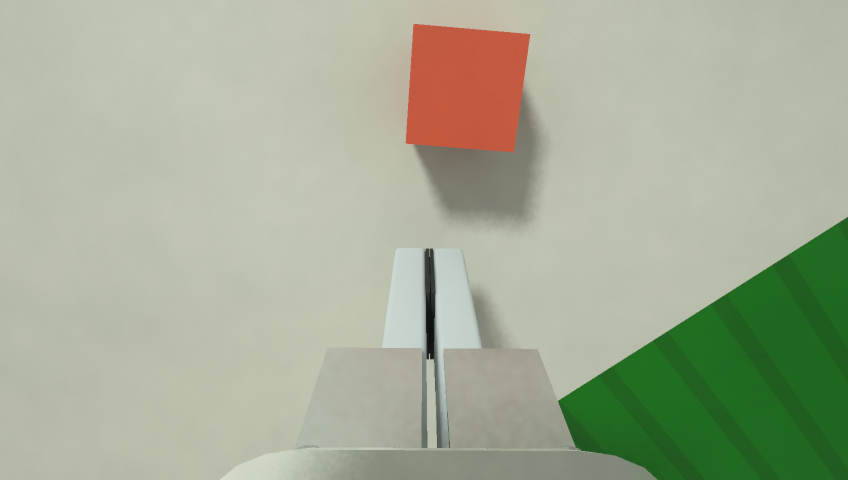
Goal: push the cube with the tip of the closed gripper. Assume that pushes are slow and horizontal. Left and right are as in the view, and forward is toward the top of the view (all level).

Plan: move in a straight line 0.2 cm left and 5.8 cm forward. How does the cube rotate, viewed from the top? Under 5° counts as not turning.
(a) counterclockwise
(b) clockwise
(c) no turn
b
